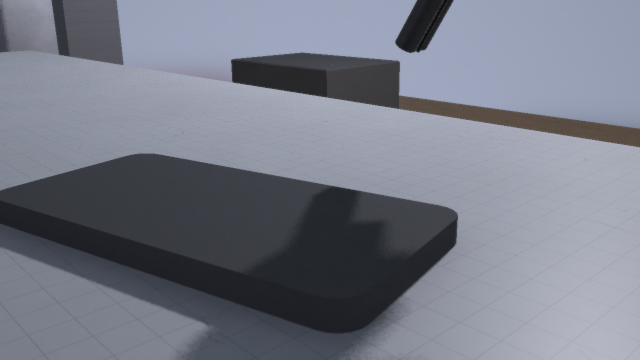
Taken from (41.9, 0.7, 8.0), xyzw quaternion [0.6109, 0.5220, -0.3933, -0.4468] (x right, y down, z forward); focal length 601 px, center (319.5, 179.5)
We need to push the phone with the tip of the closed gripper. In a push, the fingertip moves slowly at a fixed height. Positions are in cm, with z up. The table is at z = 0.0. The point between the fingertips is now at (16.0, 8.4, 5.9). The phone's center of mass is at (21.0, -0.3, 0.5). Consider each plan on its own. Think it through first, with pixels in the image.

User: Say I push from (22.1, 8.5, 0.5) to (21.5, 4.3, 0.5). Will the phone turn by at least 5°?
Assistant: Center of mass: (211, 214)
Path: (455, 207) to (339, 210)
Looking along the push, its line passes 0.1 cm right of the center of mass.
The fingertip meets that side 56° from head-on, so it slides along it, and the force ends up left of the center of mass.
That turns it clockwise.
Answer: Yes.

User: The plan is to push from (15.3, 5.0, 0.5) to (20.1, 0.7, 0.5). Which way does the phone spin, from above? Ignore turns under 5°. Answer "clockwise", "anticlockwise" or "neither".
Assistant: Center of mass: (211, 214)
Path: (330, 166) to (239, 206)
Looking along the push, its line passes 0.2 cm left of the center of mass.
That leaves almost no lever to turn it.
Answer: neither

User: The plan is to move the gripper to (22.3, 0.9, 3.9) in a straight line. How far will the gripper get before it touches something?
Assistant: Path of the gripper's tip: (410, 46) to (242, 127)
Height above the table: 5.9 cm to 3.9 cm
Nothing is in the way.
Answer: All the way

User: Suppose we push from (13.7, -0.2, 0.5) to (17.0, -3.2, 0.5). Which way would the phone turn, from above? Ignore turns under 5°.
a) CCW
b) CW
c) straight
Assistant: Center of mass: (211, 214)
Path: (218, 162) to (145, 186)
Looking along the push, its line passes 4.8 cm right of the center of mass.
Pushing on the right turns it counterclockwise.
Answer: a

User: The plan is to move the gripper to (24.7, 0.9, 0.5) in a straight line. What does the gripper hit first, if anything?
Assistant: Path of the gripper's tip: (410, 46) to (250, 251)
Height above the table: 5.9 cm to 0.5 cm
After 11.0 cm, a finger hits the phone at (289, 224).
Answer: The phone

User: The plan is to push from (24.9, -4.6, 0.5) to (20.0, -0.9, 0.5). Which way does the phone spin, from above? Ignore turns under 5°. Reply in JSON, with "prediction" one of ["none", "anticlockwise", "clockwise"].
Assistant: Center of mass: (211, 214)
Path: (61, 267) to (197, 205)
Looking along the push, its line passes 1.1 cm left of the center of mass.
Pushing on the left turns it clockwise.
Answer: {"prediction": "clockwise"}
